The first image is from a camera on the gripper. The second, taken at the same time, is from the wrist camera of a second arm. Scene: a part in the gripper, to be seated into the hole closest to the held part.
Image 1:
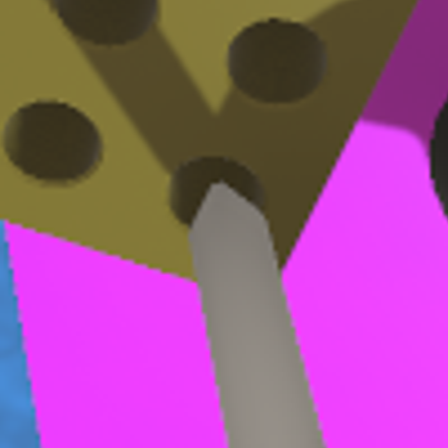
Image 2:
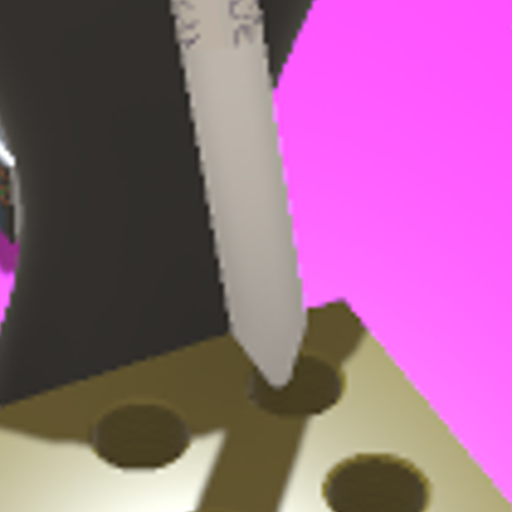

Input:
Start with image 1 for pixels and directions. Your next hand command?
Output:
Tilt the part's back end 13° to the left, pivoting on its tip. Move the part 2.3 mm away from the viewer. Then guide it straight in.
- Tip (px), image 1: [218, 190]
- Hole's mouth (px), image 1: [214, 199]
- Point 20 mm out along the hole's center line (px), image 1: [198, 313]
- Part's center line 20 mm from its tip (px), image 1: [244, 303]
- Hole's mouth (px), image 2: [295, 382]
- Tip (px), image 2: [279, 381]
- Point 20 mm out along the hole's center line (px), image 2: [299, 253]
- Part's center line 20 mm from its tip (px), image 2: [255, 237]
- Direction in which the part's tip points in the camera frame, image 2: [0.14, 0.79, 0.59]
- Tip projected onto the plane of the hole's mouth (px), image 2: [278, 388]
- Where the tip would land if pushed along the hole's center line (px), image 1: [219, 184]
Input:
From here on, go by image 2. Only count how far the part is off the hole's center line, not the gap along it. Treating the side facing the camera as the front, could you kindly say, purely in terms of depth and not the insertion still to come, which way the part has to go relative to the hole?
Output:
Toward the back
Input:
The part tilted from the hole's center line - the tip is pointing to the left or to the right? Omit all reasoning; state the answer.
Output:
Right
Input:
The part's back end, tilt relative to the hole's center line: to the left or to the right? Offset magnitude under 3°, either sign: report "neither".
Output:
Left
